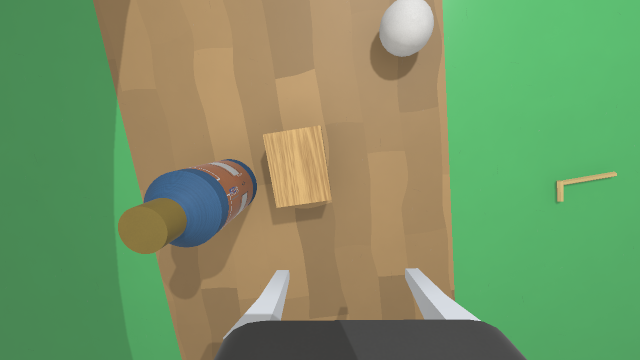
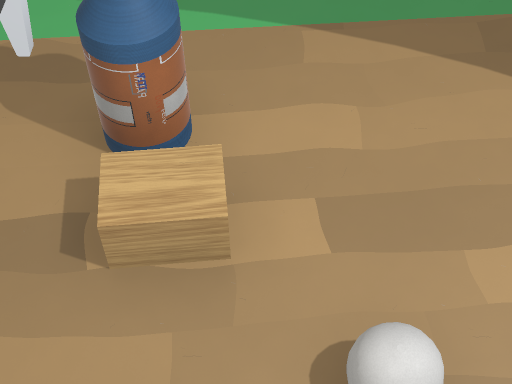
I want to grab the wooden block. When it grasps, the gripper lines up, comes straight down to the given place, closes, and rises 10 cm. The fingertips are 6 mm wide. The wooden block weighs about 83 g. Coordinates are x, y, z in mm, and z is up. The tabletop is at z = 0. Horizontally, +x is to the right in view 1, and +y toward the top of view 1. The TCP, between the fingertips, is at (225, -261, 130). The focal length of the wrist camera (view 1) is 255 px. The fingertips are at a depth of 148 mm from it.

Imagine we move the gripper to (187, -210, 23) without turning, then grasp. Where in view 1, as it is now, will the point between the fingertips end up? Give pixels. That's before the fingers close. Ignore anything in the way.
(299, 165)

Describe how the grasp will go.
It's held firmly, and lifts cleanly.

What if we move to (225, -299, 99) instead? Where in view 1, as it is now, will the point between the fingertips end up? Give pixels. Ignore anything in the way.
(342, 300)

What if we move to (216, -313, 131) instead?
(331, 352)
